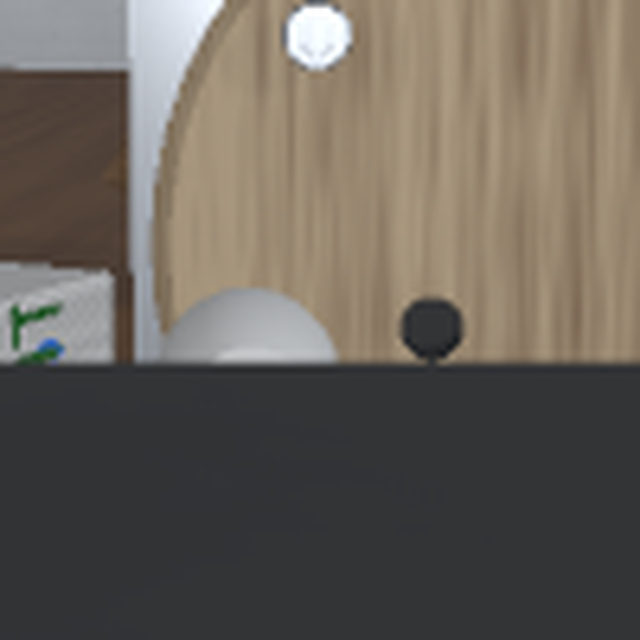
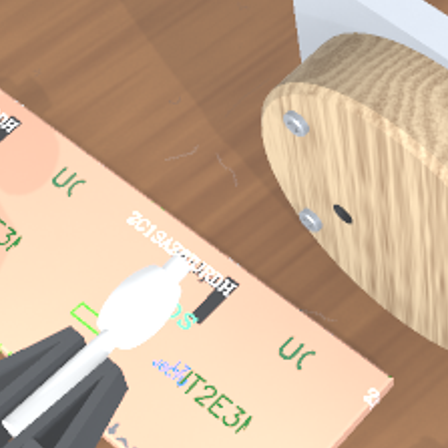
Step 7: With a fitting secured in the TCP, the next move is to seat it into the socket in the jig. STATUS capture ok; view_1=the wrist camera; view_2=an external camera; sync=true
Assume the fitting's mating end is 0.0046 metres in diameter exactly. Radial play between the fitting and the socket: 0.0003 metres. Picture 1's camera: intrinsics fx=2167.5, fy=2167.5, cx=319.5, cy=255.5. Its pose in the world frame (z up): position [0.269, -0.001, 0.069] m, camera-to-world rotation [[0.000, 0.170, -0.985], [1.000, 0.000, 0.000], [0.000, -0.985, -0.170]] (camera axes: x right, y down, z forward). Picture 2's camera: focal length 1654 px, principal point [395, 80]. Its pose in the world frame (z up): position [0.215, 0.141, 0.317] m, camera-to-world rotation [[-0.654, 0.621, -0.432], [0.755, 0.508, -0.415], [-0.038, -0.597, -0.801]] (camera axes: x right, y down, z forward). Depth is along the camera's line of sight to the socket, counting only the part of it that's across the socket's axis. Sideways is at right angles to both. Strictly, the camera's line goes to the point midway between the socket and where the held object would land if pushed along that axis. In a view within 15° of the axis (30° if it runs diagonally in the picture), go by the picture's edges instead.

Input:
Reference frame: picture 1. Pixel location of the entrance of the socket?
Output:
[431, 328]
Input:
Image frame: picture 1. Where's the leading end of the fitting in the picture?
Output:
[243, 342]
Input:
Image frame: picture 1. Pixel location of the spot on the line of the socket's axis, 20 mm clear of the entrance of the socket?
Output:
[445, 384]
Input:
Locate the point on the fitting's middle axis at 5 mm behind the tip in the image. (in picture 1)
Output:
[245, 357]
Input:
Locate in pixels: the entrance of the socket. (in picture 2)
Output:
[342, 214]
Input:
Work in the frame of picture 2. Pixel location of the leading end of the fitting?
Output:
[182, 261]
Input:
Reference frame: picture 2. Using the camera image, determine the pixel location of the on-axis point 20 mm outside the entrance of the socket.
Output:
[275, 280]
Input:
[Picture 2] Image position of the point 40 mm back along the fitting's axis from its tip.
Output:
[37, 413]
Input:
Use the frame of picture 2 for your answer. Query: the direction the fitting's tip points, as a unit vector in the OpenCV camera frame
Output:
[0.61, -0.65, 0.46]
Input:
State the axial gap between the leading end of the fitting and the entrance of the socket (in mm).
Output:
30.5 mm
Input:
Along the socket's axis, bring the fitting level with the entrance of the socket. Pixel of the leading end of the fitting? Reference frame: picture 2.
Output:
[288, 161]
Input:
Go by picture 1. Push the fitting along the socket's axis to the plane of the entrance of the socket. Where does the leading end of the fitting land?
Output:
[256, 264]
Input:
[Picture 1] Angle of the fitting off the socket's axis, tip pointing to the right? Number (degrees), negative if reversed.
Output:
-3
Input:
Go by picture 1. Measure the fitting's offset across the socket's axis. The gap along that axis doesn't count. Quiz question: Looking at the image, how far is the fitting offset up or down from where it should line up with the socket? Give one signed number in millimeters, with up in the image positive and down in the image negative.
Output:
+5.4 mm
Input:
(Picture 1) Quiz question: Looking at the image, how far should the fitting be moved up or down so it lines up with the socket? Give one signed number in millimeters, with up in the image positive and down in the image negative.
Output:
-5.4 mm
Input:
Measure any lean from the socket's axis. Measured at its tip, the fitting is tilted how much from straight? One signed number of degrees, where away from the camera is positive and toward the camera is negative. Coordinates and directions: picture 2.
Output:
+2°
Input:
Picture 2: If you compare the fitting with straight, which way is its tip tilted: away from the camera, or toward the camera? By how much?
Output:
Away from the camera, 2 degrees
